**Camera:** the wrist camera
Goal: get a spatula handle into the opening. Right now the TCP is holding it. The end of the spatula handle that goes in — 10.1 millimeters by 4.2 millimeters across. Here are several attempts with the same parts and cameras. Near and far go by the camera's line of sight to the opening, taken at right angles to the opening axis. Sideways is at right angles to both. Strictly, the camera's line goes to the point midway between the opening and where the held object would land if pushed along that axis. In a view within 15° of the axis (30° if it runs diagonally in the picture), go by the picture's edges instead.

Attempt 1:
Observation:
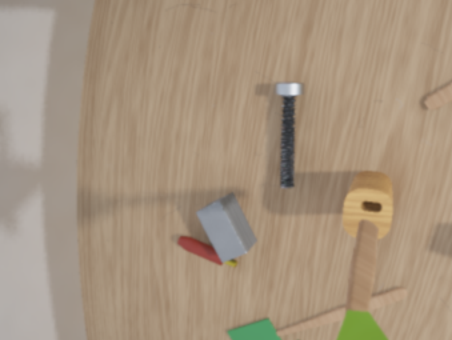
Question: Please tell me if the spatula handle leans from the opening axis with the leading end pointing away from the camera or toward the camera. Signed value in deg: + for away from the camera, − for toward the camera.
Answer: -3
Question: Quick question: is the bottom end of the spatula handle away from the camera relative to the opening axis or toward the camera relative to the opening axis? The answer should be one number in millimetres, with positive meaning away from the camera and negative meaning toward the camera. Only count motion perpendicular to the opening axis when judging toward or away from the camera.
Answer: 2.0
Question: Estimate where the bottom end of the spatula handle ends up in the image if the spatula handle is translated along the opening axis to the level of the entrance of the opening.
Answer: (371, 210)

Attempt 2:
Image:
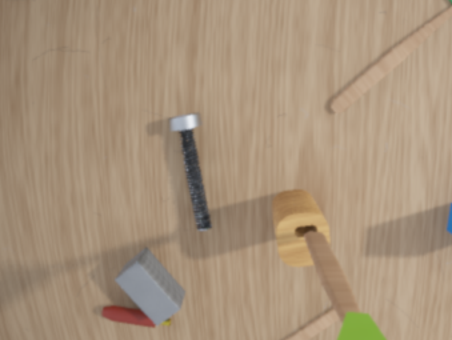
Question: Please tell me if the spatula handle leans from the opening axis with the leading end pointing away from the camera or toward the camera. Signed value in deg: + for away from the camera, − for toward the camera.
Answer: 0
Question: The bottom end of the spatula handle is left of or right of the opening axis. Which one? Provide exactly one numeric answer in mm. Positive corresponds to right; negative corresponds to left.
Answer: 2.7
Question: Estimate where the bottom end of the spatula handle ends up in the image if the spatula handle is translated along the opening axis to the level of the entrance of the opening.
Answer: (311, 230)

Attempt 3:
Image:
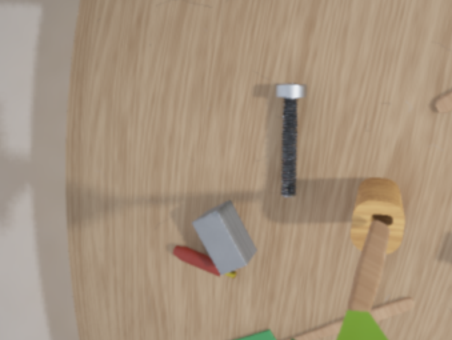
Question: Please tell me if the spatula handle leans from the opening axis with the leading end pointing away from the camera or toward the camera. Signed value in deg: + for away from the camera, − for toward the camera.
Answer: -1
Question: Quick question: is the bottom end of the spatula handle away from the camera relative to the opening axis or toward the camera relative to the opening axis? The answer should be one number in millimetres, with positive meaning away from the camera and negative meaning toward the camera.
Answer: -0.1
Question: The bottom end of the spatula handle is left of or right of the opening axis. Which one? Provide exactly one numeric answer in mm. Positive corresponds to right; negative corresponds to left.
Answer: -0.4
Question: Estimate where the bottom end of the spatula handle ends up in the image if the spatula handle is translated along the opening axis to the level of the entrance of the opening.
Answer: (381, 219)

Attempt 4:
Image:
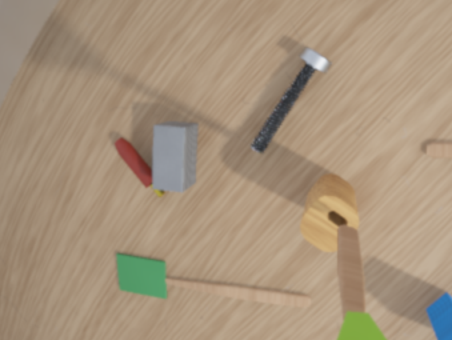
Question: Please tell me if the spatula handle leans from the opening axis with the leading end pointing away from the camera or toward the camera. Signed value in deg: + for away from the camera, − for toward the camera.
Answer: 0
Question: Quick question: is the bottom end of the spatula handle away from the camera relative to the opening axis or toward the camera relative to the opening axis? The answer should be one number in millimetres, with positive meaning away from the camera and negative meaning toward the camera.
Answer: 1.1
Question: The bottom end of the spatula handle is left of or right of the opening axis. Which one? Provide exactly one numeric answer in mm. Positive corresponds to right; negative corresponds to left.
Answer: 4.9
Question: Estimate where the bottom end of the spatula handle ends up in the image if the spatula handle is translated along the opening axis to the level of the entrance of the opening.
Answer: (347, 221)

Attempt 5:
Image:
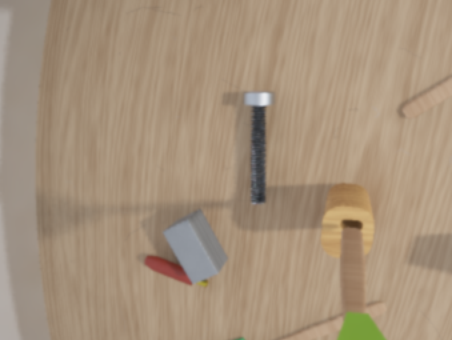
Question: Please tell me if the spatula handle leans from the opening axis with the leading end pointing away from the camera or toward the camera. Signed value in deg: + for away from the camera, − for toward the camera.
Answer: 0
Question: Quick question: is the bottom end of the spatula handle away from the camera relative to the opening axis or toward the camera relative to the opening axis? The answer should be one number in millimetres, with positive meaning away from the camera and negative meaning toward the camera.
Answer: 0.0
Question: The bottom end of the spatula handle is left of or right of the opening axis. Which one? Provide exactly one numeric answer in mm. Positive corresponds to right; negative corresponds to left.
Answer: 0.0
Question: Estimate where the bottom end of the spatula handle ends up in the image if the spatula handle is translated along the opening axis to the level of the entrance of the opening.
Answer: (351, 225)
